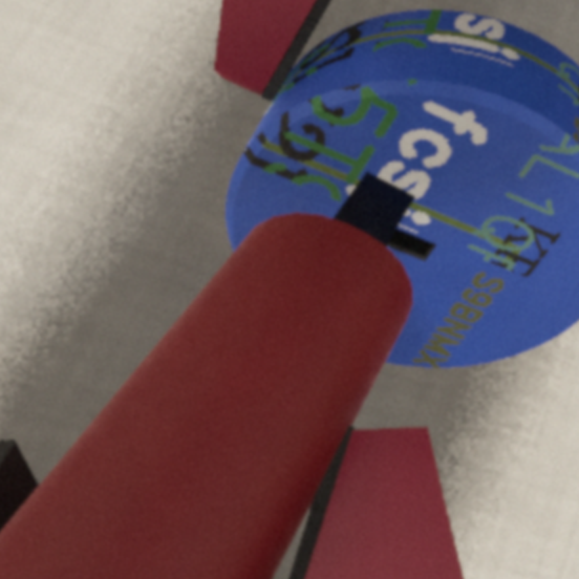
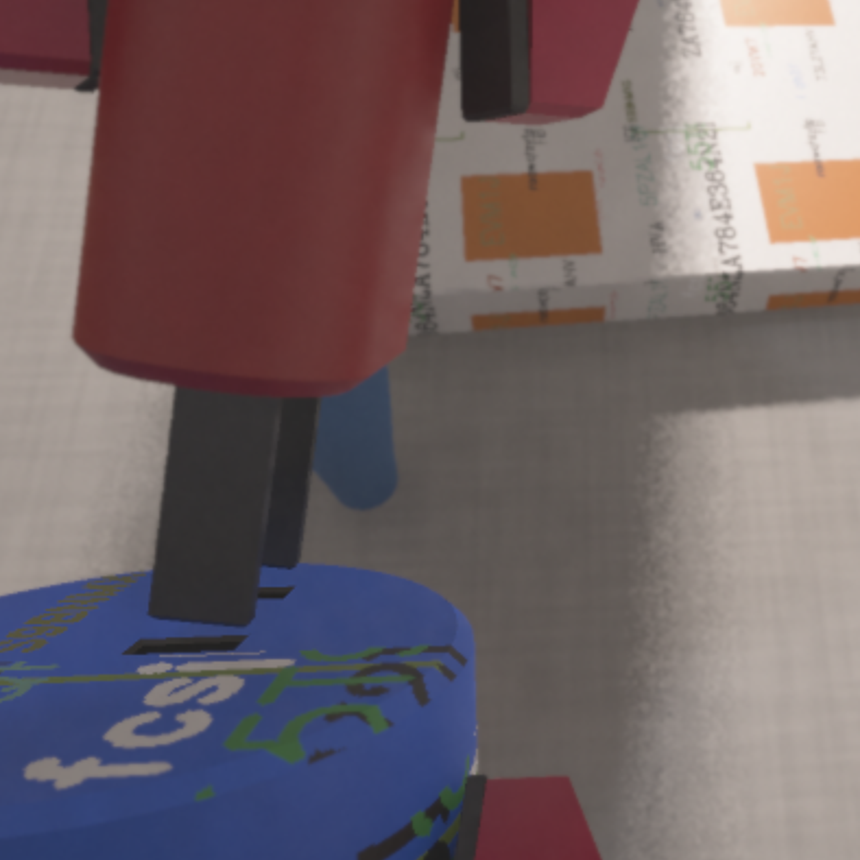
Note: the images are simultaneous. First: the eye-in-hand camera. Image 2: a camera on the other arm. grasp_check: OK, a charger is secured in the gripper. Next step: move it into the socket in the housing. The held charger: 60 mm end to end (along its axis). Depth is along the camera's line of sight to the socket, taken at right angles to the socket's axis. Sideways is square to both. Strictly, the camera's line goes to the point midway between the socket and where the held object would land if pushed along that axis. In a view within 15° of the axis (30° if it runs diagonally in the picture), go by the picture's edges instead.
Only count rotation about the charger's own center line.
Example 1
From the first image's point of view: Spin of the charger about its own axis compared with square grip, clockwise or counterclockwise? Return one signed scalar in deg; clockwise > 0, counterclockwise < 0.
30
